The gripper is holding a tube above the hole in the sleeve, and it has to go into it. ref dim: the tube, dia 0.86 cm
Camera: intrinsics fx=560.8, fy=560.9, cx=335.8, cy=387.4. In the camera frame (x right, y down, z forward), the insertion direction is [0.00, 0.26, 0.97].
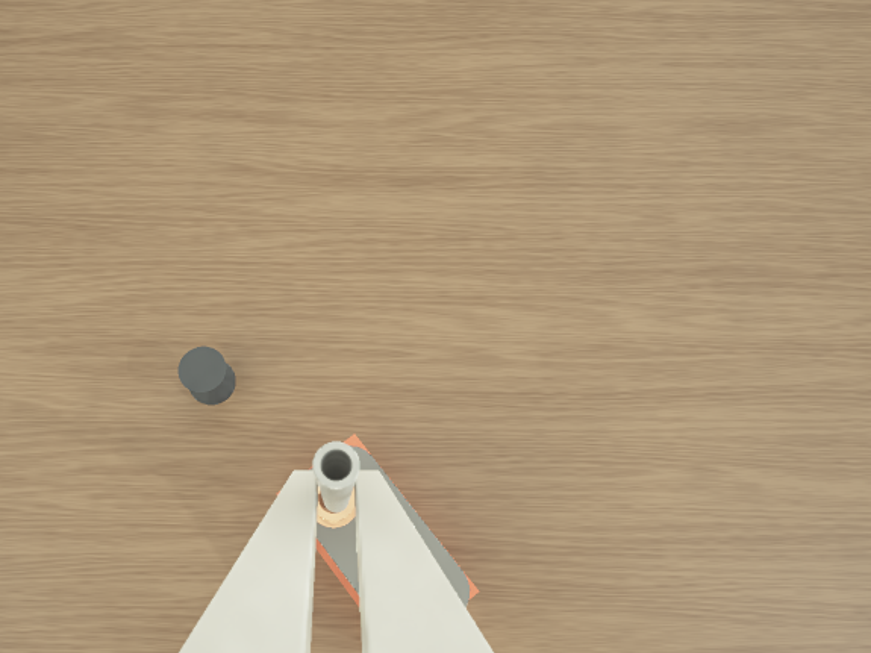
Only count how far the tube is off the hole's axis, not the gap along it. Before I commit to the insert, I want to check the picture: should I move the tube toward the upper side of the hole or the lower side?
Move it toward the upper side in the picture.

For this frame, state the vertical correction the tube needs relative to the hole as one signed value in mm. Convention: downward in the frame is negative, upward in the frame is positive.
+1 mm

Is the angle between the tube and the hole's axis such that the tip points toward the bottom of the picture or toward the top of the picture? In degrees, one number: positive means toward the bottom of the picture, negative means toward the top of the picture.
0

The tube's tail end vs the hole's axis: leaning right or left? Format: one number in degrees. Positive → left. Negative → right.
0

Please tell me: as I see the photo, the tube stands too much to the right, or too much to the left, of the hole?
Too much to the right

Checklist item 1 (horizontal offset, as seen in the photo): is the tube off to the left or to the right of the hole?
Right
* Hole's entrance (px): x=333, y=497
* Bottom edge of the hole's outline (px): x=333, y=513
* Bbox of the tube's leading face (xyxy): [323, 487, 348, 512]
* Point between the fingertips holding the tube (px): x=336, y=481
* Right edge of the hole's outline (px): x=349, y=497
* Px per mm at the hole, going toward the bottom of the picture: 2.8
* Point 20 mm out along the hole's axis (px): x=333, y=493
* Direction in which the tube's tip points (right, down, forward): [0.00, 0.26, 0.97]
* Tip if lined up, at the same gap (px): x=333, y=495
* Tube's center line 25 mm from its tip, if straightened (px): x=336, y=494
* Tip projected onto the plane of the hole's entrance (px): x=336, y=501
